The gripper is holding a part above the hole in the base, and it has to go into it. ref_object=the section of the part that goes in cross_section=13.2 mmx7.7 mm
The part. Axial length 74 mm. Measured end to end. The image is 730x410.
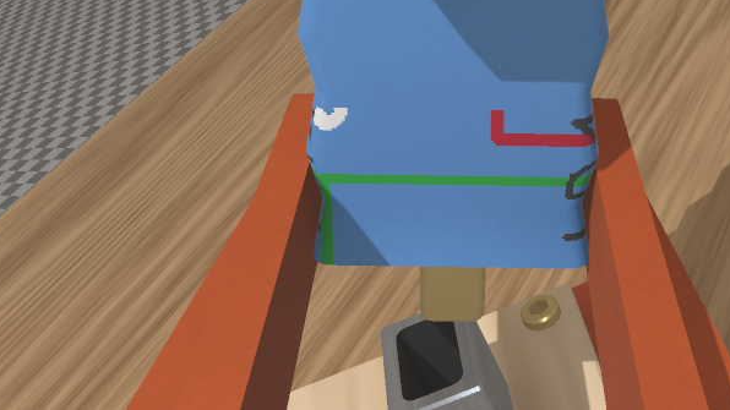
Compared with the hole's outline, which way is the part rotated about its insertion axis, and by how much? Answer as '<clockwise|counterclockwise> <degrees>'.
clockwise 8
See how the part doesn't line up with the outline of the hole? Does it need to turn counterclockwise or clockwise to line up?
counterclockwise
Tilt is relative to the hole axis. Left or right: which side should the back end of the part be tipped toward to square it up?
Left
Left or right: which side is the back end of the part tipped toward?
Right
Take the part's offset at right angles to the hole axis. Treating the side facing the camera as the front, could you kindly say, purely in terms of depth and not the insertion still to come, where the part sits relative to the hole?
Behind it
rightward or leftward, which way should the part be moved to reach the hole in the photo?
leftward
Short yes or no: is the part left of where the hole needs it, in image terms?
No
